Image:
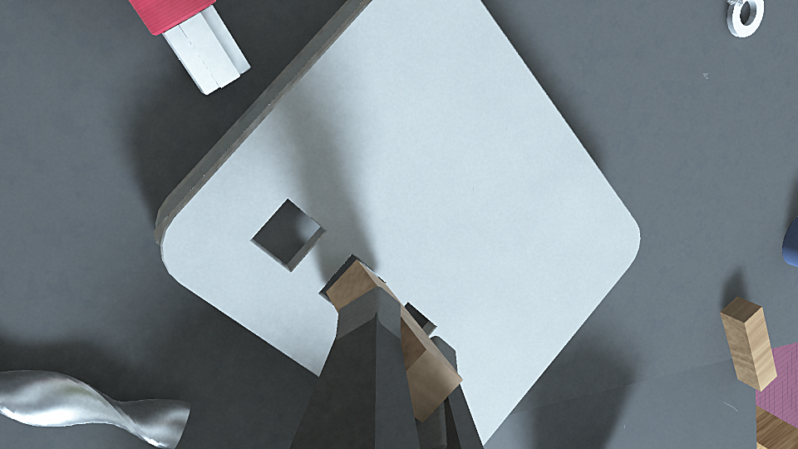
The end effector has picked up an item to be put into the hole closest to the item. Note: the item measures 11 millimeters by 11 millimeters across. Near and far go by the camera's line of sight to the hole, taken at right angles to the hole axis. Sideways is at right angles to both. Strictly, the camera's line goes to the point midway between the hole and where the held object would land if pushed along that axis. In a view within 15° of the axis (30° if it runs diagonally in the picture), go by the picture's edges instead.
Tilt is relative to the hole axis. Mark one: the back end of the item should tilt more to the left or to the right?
right
